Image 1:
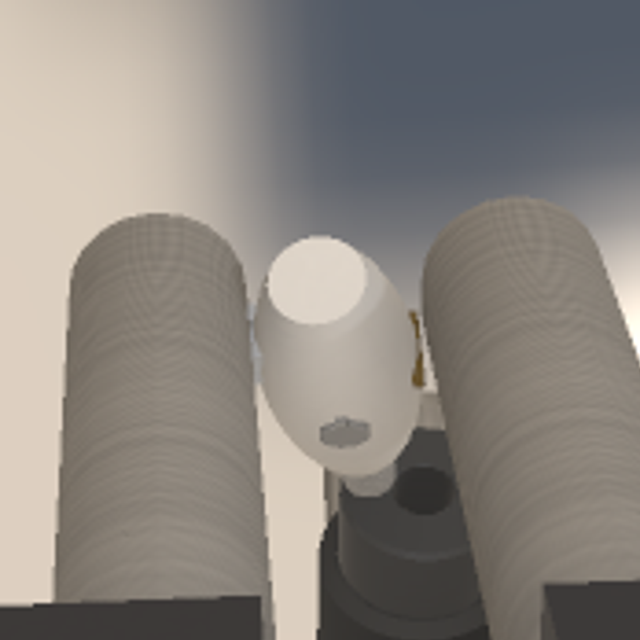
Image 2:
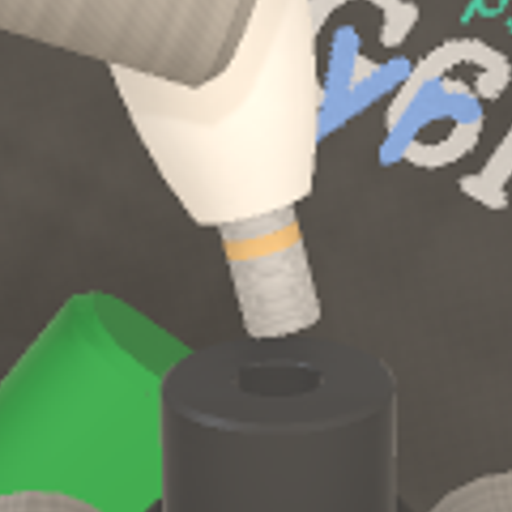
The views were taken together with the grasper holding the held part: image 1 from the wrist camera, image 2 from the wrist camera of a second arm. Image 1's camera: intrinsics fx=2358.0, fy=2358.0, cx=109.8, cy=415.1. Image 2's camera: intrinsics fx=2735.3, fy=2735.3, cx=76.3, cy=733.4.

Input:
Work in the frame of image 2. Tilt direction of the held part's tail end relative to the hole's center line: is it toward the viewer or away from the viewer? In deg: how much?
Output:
8 degrees away
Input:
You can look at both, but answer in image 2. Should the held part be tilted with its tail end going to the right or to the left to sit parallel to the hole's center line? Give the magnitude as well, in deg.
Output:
14 degrees right
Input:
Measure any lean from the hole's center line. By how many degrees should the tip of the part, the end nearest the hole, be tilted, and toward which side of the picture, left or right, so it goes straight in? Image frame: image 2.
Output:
14° to the left
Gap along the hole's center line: 1 mm
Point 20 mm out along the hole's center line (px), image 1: [436, 319]
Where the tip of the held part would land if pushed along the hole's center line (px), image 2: [284, 348]
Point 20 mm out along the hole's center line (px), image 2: [276, 20]
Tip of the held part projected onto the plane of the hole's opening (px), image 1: [368, 484]
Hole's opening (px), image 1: [423, 489]
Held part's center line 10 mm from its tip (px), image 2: [239, 154]
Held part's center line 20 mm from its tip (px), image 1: [338, 360]
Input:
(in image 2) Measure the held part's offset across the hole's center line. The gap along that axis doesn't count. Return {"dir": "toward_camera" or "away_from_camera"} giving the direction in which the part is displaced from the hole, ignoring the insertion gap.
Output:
{"dir": "away_from_camera"}
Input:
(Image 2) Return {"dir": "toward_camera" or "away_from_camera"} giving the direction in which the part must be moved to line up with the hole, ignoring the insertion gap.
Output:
{"dir": "toward_camera"}
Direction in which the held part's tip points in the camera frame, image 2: [0.27, 0.90, 0.35]
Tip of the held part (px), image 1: [369, 473]
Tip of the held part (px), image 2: [284, 325]
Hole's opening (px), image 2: [278, 378]
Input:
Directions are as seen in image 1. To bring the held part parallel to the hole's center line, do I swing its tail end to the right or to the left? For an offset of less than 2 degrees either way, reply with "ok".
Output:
Right
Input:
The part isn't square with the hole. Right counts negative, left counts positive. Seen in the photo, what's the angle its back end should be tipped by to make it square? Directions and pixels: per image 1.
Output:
-7°
